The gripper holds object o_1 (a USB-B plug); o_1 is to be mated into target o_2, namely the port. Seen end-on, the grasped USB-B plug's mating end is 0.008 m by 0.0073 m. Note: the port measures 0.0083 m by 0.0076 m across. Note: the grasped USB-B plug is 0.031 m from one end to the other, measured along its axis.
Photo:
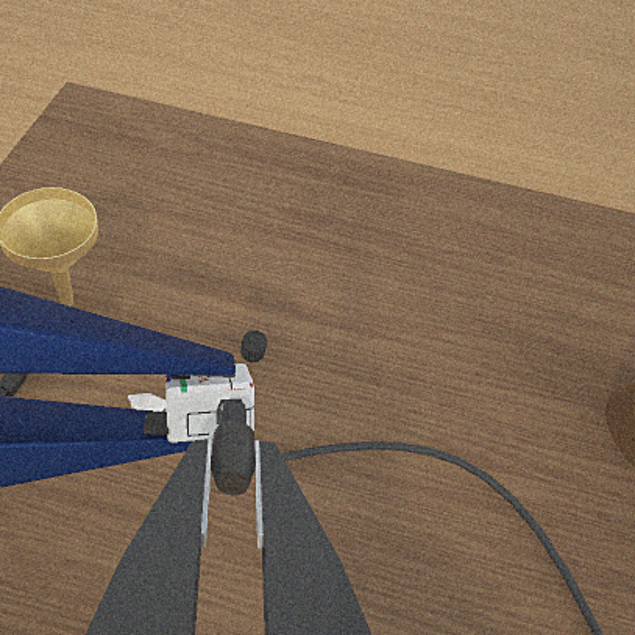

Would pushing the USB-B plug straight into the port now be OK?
Not yet. Swing the USB-B plug's tail end 12° right and 8° towards the camera, pivoting on its tip. Twist it 14° counterclockwise, as seen from its tail end. Shift the USB-B plug 1.3 mm left and 3.9 mm away from the camera. Then push it straight in.
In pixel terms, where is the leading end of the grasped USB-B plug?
(234, 409)
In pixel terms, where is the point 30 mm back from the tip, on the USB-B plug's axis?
(232, 481)
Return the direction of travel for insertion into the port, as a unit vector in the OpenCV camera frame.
[-0.15, -0.25, 0.96]
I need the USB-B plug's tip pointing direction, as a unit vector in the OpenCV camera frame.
[0.01, -0.41, 0.91]
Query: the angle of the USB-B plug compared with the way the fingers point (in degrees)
0°
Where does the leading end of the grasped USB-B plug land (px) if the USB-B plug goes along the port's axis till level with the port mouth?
(231, 400)
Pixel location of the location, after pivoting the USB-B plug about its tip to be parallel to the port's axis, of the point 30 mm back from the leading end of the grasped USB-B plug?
(250, 466)
